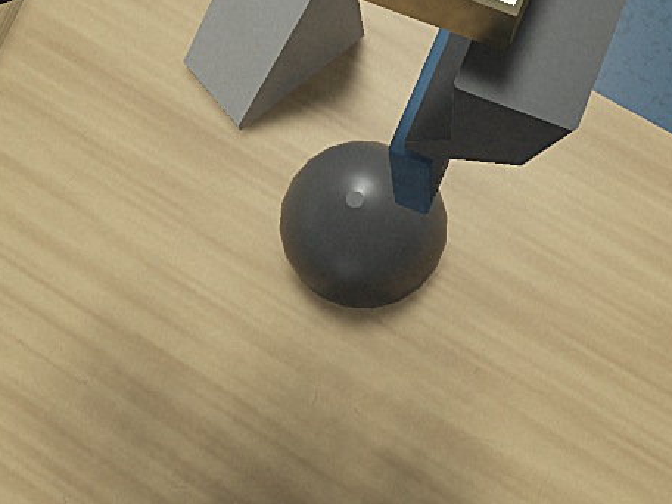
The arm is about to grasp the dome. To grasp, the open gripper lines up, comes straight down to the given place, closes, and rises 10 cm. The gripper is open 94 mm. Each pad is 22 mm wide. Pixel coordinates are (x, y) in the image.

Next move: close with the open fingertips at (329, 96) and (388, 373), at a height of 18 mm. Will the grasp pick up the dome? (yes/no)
no
